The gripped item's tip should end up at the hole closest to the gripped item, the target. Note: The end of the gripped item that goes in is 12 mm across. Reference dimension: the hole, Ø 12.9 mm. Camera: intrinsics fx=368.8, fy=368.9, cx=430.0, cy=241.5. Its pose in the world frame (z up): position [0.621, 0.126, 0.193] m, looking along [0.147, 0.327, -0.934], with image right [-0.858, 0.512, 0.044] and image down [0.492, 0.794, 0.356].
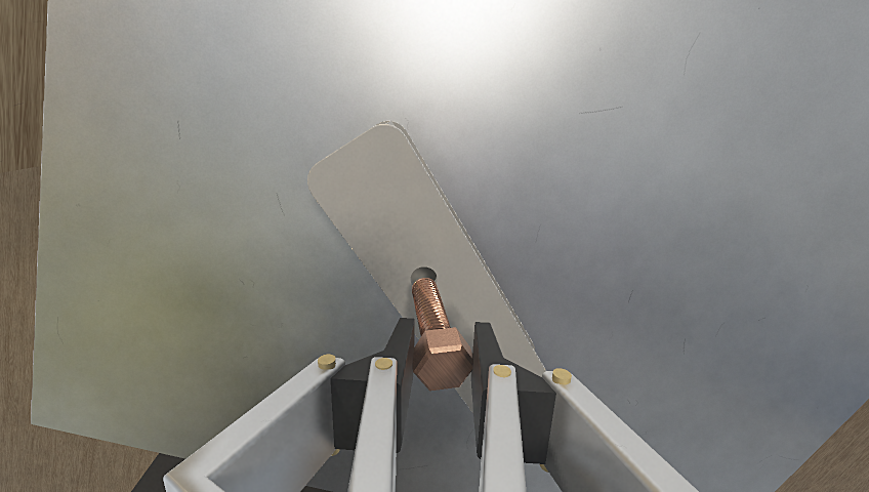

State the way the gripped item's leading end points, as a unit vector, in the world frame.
[0.06, -0.12, -0.99]

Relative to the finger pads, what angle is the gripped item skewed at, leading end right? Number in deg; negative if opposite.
-13

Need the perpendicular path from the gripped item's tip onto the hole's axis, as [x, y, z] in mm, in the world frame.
[0.0, 0.1, 0.0]

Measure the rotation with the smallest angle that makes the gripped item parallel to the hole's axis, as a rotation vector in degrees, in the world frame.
[7, 3, 0]

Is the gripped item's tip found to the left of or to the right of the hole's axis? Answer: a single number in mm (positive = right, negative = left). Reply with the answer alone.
-0.1

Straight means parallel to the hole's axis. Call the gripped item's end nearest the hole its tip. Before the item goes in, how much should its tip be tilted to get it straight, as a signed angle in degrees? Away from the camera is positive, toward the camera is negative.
+5°

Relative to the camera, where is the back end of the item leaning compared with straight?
Away from the camera
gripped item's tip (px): (424, 288)
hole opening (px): (423, 279)
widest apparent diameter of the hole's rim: 27 px
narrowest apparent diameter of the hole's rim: 24 px
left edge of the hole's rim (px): (410, 279)
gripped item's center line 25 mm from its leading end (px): (433, 322)
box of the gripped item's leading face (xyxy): [411, 277, 436, 298]
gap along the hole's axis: 9.4 mm
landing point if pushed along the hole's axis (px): (423, 278)
